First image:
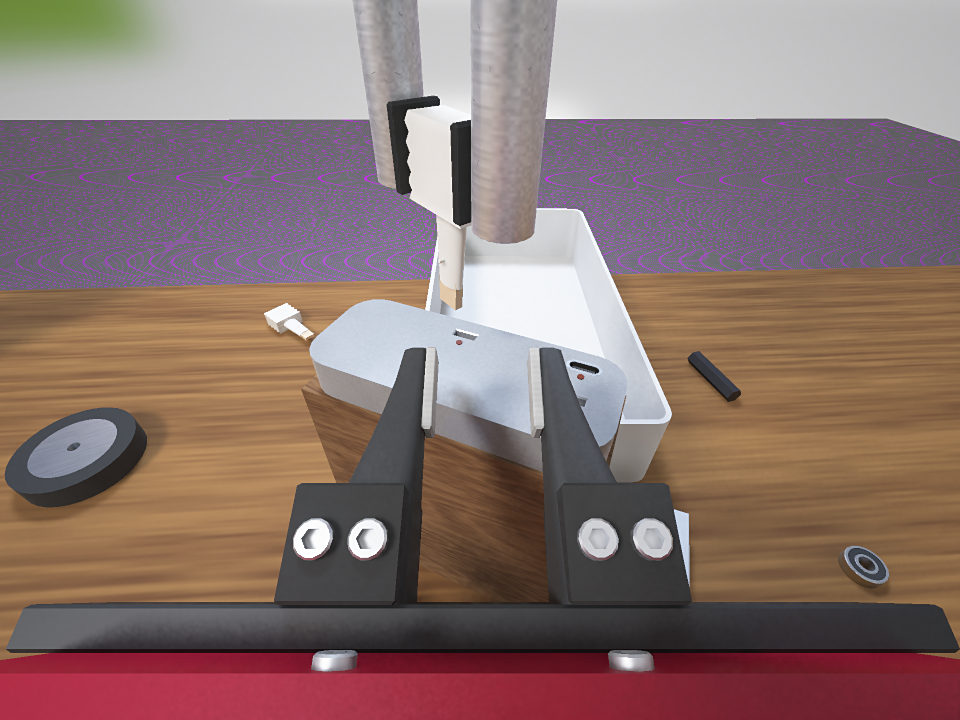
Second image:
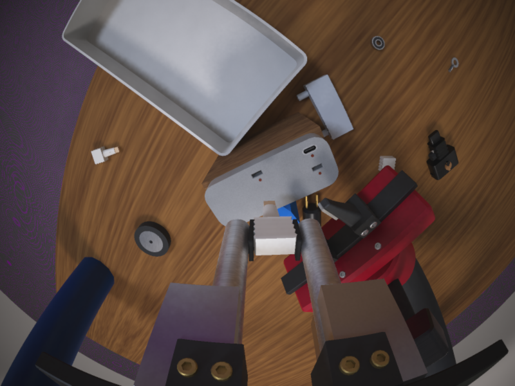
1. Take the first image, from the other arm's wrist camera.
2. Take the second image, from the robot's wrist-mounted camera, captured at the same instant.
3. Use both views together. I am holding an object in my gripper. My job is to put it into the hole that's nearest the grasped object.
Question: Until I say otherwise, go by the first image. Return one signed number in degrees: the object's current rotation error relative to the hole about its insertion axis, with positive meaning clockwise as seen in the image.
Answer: 26.6
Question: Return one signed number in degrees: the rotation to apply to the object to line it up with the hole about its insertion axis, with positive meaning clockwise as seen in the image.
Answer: -26.6
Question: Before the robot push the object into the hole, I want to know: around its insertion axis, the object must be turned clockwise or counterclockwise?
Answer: Counterclockwise
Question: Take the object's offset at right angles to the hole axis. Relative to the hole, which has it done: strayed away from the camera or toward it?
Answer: toward
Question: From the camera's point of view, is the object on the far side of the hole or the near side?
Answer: The near side
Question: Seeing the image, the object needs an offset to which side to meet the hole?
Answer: The right
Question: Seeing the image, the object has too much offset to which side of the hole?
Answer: The left
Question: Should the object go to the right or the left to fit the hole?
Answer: It should go to the right.
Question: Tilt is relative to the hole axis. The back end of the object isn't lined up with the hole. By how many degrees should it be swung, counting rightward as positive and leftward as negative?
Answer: -2.2°
